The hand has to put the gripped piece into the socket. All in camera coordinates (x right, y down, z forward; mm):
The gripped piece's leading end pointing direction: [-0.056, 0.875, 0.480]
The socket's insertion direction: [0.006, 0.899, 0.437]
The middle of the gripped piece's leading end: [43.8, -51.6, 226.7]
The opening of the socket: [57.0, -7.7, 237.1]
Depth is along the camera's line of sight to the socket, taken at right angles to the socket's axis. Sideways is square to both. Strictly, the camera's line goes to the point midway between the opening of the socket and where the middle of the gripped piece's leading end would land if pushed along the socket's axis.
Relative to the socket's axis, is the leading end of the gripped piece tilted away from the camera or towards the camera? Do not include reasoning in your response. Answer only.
Away

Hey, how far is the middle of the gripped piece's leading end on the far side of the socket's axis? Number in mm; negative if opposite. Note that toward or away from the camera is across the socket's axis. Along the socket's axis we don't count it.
+7

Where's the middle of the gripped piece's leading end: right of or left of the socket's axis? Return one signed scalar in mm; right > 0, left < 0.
-15

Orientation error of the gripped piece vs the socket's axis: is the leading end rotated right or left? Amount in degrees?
Left, 4.1 degrees
